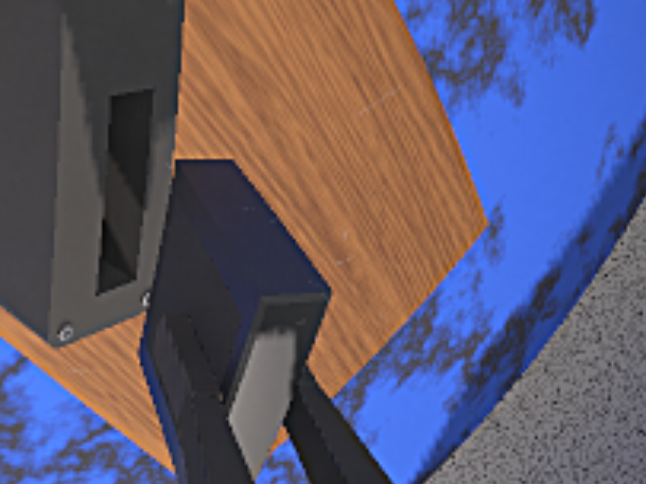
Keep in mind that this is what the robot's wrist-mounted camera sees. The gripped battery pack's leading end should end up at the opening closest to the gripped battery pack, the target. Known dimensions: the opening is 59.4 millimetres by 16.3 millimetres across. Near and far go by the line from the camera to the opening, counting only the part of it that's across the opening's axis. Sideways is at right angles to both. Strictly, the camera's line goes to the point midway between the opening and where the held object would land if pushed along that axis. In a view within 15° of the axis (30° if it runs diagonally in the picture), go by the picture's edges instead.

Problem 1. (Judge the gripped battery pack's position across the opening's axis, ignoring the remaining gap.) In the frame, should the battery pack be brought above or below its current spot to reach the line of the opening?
Above
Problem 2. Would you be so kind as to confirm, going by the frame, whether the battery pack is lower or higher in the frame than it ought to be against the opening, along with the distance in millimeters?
Lower, 9 mm
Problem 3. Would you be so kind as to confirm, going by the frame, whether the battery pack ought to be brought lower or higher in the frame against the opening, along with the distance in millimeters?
Higher, 9 mm
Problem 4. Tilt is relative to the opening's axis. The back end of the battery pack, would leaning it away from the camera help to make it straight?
Yes
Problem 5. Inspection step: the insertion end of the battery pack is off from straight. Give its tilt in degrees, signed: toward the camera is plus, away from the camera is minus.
-22°
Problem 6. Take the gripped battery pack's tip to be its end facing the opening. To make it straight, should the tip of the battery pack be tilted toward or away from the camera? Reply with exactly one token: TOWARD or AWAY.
TOWARD
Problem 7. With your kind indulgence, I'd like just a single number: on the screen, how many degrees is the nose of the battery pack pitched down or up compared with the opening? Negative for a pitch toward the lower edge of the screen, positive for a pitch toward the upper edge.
+20°
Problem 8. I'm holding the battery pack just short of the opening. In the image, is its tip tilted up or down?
Up
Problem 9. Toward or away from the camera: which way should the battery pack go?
Away from the camera
